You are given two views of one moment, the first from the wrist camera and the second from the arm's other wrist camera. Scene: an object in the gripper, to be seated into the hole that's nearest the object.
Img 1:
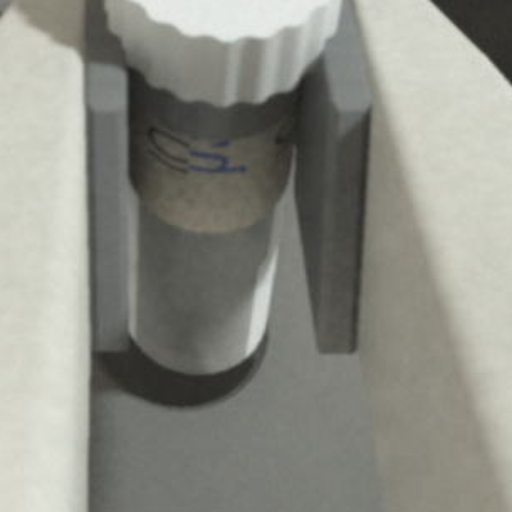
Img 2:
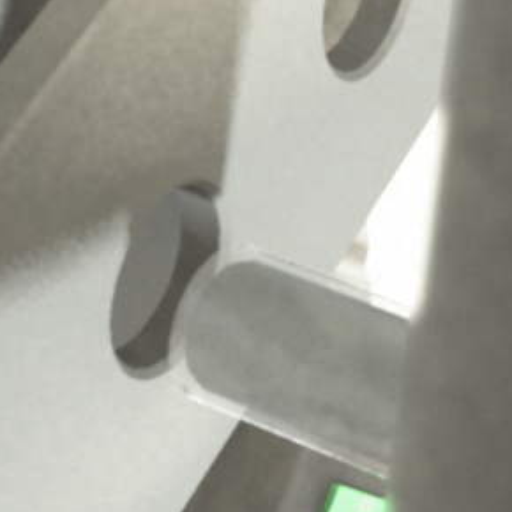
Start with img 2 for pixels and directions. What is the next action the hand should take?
Move the object 1.4 mm up in the image. Then push it straight in.
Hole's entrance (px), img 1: [177, 325]
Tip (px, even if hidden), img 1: [194, 313]
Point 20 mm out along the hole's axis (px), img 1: [182, 201]
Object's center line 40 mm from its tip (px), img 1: [219, 17]
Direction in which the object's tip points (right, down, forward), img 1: [0.07, 0.59, 0.80]
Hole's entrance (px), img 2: [173, 280]
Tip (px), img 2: [211, 317]
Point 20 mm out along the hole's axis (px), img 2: [434, 378]
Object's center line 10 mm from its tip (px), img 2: [340, 368]
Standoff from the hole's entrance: 3.6 mm
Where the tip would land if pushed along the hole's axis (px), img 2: [166, 300]
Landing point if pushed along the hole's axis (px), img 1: [193, 333]
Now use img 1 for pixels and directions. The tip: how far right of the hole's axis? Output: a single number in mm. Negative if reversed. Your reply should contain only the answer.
1.3
